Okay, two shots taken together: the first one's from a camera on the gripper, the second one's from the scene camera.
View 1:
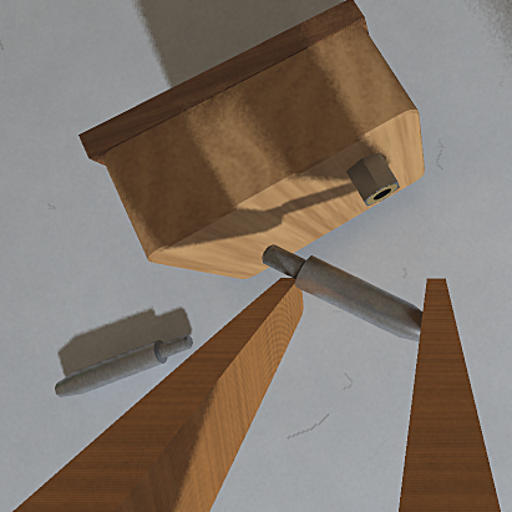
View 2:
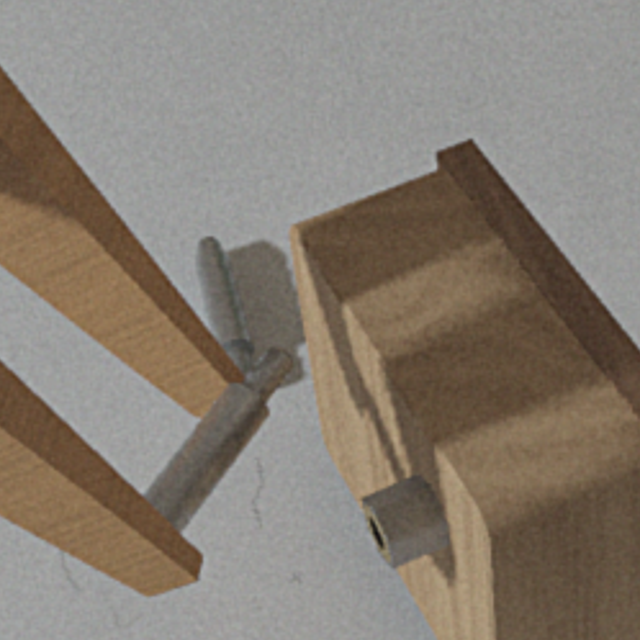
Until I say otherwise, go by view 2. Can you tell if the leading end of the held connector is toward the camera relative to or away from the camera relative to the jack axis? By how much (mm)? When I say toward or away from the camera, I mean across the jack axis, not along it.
11.1 mm away

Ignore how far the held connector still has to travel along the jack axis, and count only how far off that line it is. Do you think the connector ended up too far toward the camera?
No

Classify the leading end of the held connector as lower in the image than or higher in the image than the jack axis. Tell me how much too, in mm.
34.2 mm higher

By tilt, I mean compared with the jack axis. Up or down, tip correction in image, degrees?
Down 29°

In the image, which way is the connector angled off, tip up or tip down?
Tip up

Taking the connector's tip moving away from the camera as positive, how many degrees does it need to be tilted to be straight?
-18°

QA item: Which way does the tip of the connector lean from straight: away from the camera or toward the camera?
The tip leans 18° away from the camera.
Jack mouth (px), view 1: (382, 194)
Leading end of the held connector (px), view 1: (266, 252)
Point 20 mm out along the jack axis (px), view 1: (416, 251)
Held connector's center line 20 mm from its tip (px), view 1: (334, 286)
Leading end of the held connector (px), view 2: (283, 355)
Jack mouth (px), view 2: (377, 533)
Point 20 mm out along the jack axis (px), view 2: (267, 581)
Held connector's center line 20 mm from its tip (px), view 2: (218, 439)
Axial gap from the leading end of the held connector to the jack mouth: 1.2 mm
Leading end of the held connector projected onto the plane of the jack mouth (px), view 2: (289, 352)
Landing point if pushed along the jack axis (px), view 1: (264, 248)
